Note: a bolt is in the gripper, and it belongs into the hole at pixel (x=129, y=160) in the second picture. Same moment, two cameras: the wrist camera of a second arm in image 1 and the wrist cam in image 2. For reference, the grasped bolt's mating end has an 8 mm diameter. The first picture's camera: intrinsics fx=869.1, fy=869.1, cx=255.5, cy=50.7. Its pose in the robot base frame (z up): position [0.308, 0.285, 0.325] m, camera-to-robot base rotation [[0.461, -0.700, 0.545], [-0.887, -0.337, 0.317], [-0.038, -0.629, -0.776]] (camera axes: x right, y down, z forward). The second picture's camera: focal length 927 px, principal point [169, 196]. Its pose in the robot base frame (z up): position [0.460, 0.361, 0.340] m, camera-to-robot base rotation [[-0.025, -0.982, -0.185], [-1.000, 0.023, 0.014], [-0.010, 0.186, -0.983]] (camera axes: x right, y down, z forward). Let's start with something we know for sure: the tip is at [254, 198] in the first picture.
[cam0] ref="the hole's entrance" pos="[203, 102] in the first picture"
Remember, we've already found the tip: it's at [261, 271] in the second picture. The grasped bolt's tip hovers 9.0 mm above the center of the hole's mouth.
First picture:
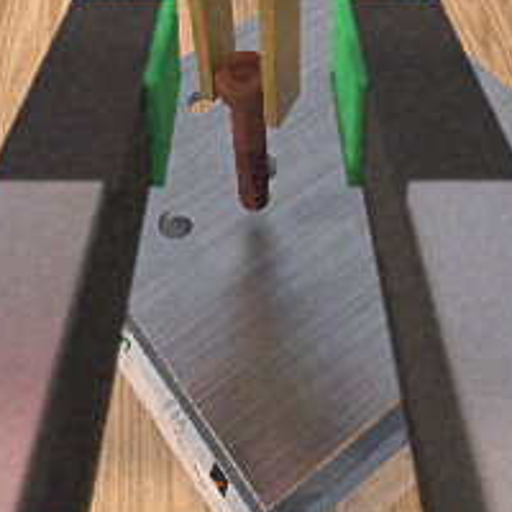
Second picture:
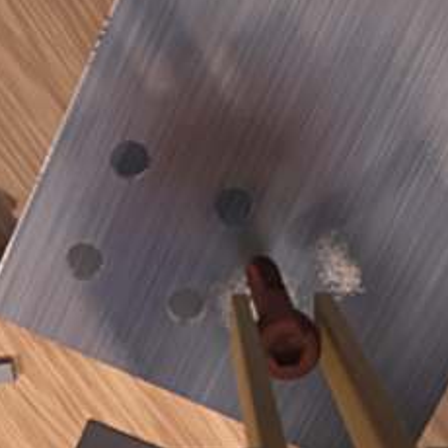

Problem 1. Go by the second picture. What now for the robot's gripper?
Shift the bolt 31.2 mm to the left and 24.9 mm toward the top of the picture. Then guide it straight in.
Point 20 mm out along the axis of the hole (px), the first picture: [197, 59]
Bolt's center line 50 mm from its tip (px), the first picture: [245, 80]
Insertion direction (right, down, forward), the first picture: [0.04, 0.63, 0.78]
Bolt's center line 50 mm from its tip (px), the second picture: [285, 343]
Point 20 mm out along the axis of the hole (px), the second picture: [125, 173]
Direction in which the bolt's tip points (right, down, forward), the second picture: [0.01, -0.19, 0.98]
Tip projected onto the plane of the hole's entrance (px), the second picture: [258, 261]
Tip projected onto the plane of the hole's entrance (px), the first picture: [255, 215]
